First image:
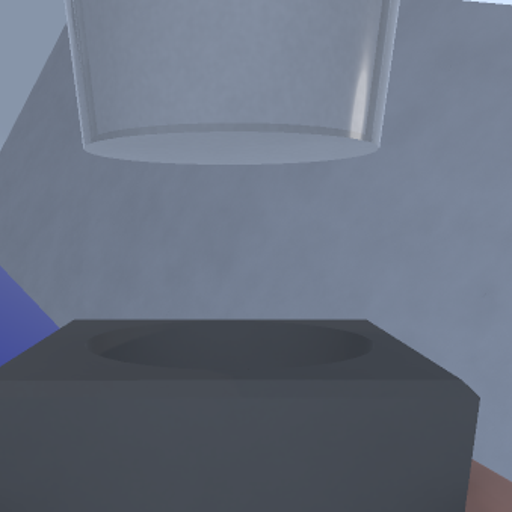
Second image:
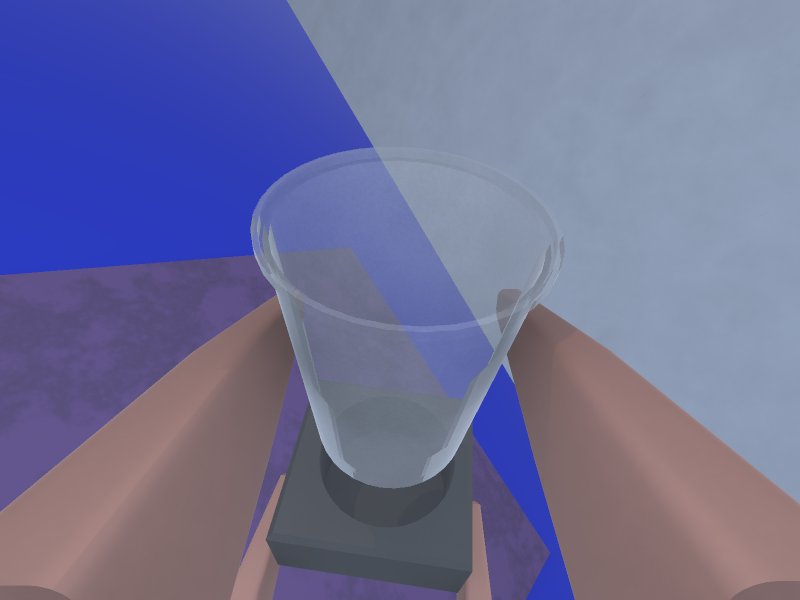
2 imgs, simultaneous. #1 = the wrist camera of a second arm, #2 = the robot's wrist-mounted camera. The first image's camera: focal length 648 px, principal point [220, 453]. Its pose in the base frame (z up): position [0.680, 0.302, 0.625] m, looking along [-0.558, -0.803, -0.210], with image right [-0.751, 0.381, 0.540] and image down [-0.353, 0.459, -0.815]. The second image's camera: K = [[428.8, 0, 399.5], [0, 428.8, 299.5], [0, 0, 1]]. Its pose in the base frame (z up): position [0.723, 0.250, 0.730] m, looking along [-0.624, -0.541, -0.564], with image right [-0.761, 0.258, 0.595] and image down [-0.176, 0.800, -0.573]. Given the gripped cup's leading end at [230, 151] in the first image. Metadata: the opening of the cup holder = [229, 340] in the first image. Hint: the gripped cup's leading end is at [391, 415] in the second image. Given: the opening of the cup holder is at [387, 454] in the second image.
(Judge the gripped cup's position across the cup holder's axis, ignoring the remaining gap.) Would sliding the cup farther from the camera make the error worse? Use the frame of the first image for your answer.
No
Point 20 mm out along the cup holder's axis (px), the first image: [230, 202]
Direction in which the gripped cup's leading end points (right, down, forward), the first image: [0.00, 0.94, 0.33]
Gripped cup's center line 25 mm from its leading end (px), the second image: [396, 361]
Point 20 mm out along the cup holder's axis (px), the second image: [390, 423]
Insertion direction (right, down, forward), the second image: [-0.06, 0.71, 0.70]
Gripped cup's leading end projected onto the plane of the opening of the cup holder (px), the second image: [387, 457]
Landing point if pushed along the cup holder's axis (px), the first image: [230, 341]

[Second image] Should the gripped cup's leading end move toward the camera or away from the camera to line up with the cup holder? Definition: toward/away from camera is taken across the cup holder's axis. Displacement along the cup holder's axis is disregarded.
Away

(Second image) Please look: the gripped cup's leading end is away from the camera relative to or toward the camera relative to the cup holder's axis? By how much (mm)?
Toward, 1.0 mm
